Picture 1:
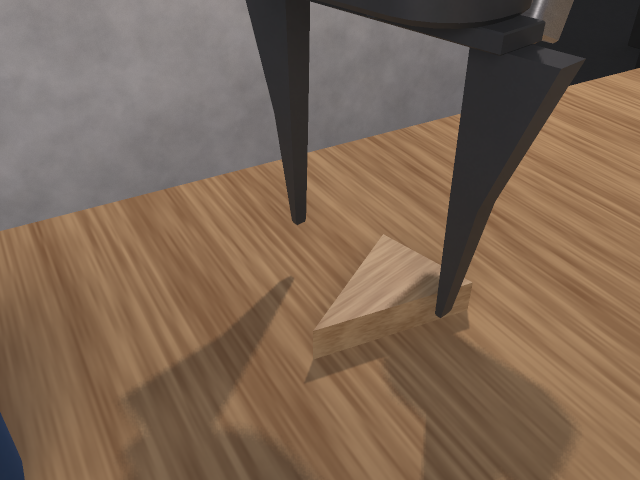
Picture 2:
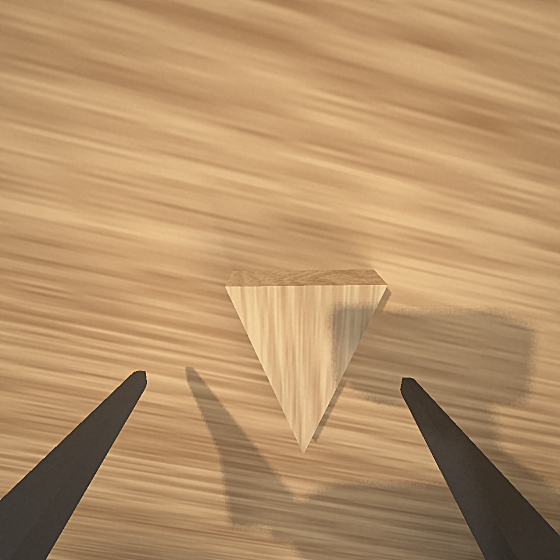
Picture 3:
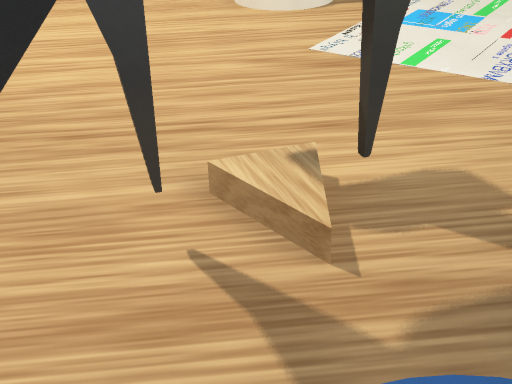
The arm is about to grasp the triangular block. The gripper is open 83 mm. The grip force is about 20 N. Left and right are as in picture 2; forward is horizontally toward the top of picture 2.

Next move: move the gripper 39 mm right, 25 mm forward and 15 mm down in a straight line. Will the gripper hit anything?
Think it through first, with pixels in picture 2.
Path of the gripper's tip: (274, 380) to (386, 292)
Height above the table: 22 mm to 7 mm
After 37 mm, a finger hits the triangular block at (235, 307).
Answer: Yes.
